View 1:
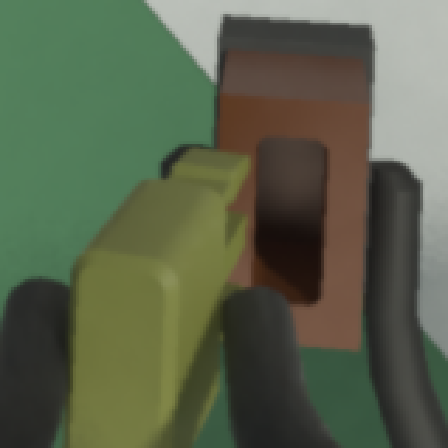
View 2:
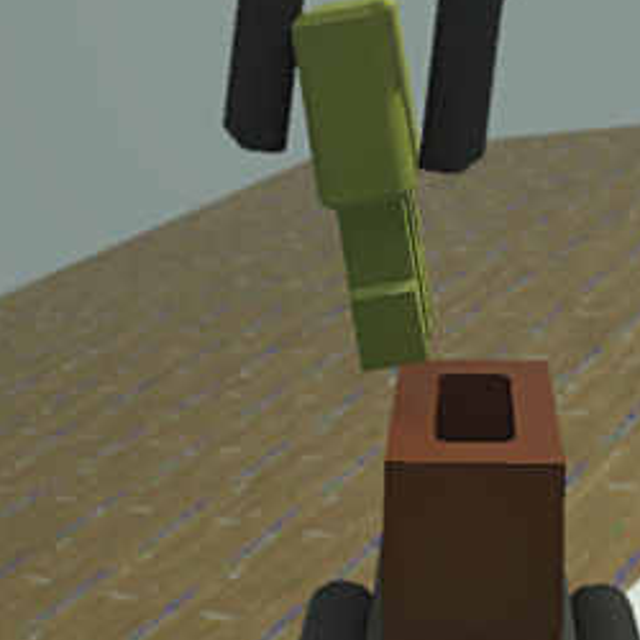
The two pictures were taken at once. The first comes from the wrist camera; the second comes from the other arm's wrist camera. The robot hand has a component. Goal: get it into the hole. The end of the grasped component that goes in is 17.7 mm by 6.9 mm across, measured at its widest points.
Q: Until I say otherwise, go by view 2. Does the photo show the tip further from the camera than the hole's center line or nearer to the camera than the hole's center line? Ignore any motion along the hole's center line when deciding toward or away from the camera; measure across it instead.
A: further
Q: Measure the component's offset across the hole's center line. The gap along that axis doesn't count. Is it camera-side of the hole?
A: No.
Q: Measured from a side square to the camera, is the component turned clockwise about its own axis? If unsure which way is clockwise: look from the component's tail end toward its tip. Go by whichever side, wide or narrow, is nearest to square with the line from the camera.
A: yes
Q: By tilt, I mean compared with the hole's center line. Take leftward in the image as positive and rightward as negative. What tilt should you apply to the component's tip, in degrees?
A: 10°
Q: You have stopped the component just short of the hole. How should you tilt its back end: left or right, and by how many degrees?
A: Right, 10°
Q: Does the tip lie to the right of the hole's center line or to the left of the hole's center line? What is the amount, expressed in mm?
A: left, 8.1 mm
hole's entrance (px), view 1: (289, 221)
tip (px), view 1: (216, 223)
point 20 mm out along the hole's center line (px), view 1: (287, 301)
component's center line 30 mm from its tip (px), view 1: (138, 349)
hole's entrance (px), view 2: (474, 405)
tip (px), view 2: (399, 341)
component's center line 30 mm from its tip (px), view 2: (355, 66)
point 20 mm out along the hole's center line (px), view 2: (477, 218)
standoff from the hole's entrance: 6.2 mm
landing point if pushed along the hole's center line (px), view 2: (398, 399)
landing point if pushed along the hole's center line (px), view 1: (219, 201)
